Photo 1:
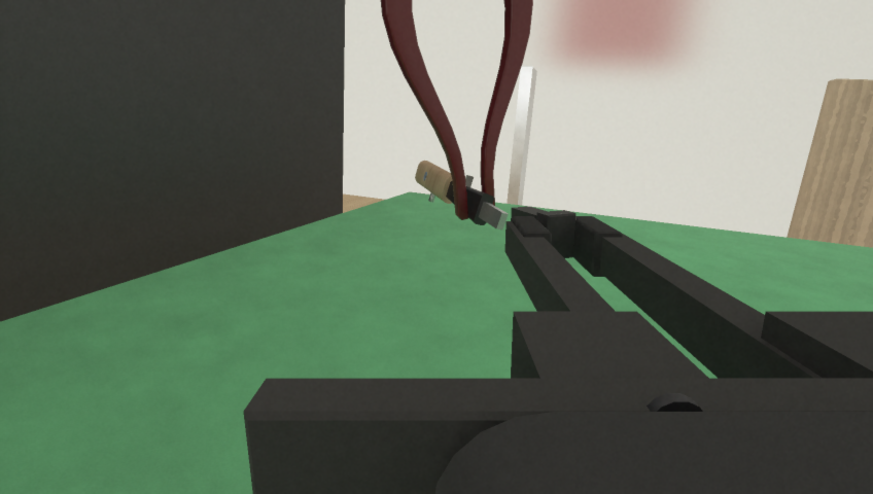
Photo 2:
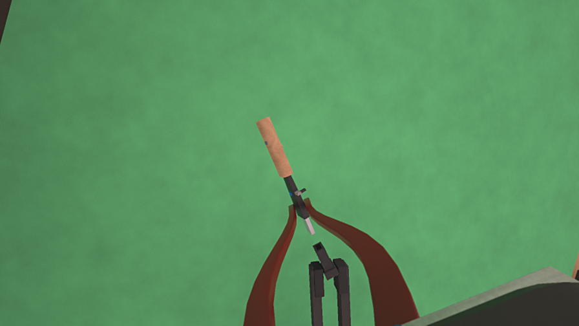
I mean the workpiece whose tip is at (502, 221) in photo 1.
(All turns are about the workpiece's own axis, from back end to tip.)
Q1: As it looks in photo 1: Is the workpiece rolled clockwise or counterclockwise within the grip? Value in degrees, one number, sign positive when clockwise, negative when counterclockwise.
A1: 24
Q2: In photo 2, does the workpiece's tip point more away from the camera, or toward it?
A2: away
